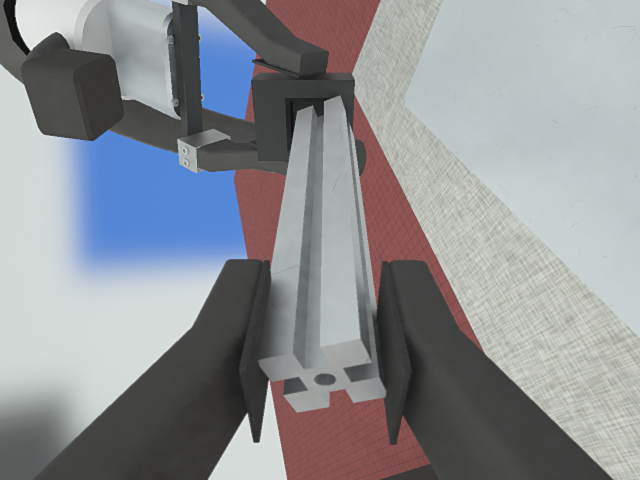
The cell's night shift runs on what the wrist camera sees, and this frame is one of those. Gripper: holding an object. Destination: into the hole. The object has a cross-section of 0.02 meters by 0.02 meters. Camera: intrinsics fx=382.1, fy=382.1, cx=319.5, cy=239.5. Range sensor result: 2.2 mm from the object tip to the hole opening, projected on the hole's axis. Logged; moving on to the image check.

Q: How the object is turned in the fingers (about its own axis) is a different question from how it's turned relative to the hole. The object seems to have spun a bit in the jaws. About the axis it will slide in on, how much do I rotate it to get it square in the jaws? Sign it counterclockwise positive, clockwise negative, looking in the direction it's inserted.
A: -20°
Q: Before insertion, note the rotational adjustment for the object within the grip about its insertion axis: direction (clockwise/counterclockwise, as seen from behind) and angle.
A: Clockwise, 20°
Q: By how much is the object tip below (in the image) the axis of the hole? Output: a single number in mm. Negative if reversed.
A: -1.4
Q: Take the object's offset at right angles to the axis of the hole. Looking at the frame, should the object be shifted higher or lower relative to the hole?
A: Lower
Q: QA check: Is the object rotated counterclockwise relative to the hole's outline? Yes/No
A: Yes
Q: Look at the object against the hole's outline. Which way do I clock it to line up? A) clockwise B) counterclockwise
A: A
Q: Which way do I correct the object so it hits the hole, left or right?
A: left
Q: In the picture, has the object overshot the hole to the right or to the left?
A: It has overshot to the right.
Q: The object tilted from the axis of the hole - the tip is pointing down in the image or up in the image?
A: Up
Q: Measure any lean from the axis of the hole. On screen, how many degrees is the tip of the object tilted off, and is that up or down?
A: 8°, up
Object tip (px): (326, 124)
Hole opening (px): (313, 126)
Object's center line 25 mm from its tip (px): (326, 148)
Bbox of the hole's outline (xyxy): [289, 102, 336, 148]
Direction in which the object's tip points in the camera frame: [0.01, -0.62, 0.78]
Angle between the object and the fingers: 4°
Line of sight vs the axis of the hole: 14°
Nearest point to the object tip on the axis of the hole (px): (313, 127)
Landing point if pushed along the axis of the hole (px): (326, 123)
